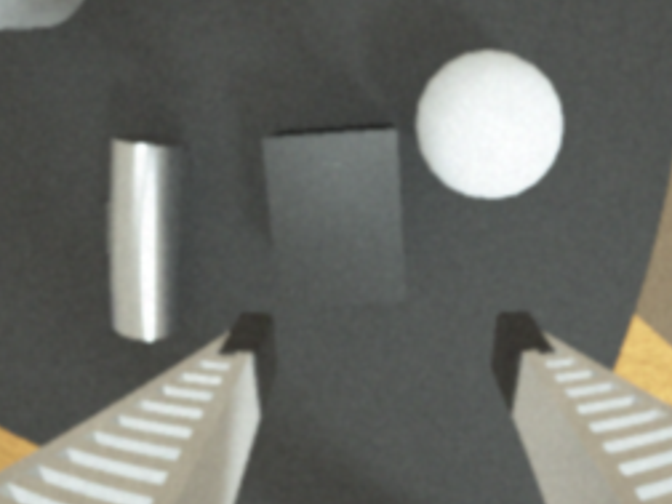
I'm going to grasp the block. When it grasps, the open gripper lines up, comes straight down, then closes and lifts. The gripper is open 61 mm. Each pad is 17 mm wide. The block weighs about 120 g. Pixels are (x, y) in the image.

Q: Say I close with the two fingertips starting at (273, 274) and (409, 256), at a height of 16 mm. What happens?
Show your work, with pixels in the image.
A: Way in: clear.
The fingers overlap it by 22 mm from their tips.
Width at the pads: 51 mm
Once gripped, the pads press on it head-on.
Weight: about 120 g
Center of mass: (338, 211), 28 mm horizontally from the middle of where it's gripped
The pads can hold that.
Answer: It's held firmly, and lifts cleanly.
